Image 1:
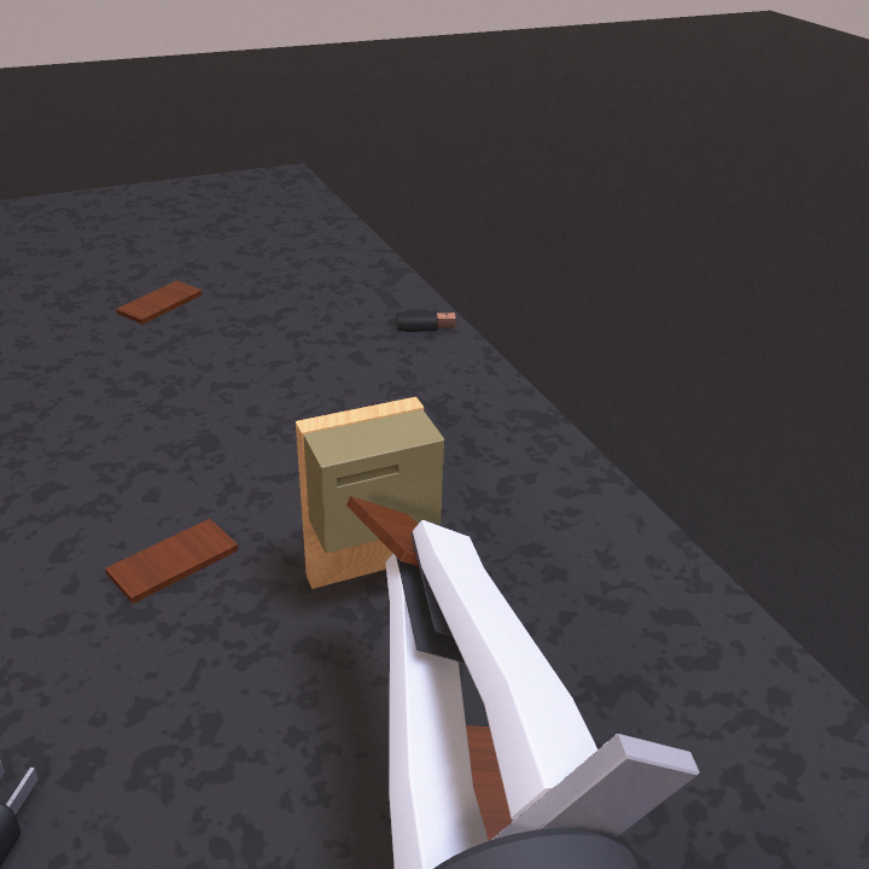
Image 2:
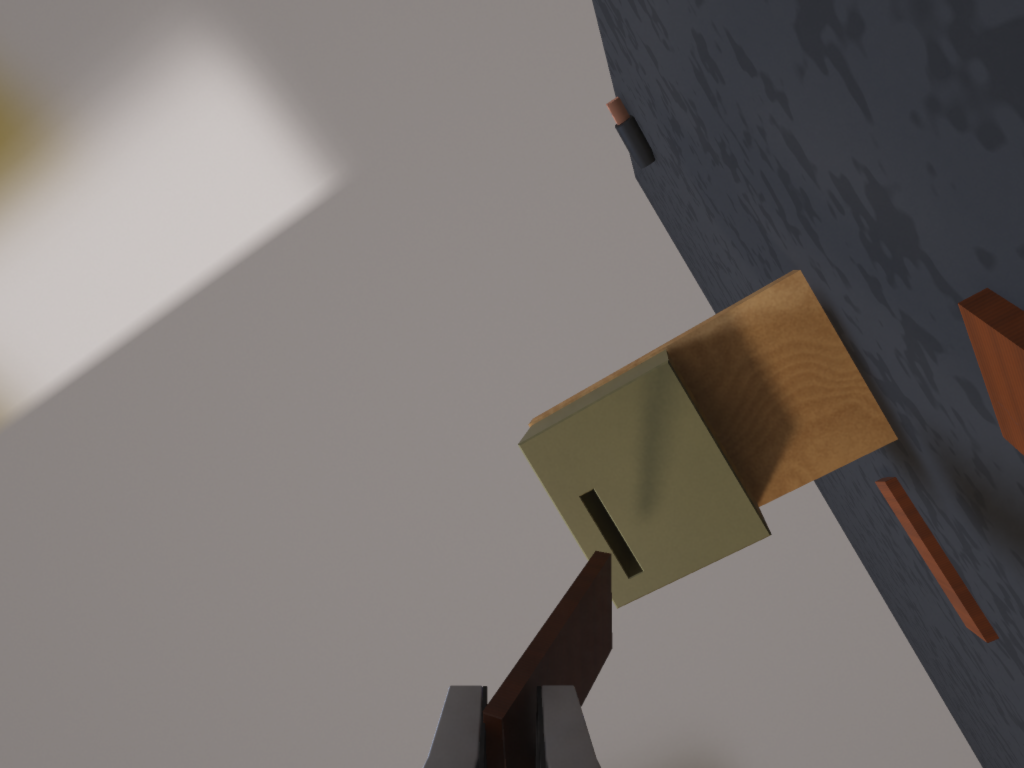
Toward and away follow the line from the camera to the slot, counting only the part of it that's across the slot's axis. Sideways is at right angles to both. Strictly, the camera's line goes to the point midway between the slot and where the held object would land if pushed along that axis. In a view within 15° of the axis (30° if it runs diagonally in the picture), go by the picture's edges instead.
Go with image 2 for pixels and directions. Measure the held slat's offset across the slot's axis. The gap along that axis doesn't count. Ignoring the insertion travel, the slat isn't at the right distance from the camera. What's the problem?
It's too far from the camera.
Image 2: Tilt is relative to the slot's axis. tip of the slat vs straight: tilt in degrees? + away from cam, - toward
-10°
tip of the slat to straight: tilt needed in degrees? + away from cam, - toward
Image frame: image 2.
+10°
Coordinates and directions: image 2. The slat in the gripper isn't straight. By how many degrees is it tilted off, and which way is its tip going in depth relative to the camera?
10°, tip toward the camera
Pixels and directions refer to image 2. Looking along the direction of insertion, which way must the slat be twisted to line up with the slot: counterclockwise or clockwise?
counterclockwise
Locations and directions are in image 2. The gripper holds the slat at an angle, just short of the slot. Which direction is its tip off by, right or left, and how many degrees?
Right, 15 degrees
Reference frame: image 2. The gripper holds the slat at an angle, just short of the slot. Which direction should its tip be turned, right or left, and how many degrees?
Left, 15 degrees
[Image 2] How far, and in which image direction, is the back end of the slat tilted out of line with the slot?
15° to the left
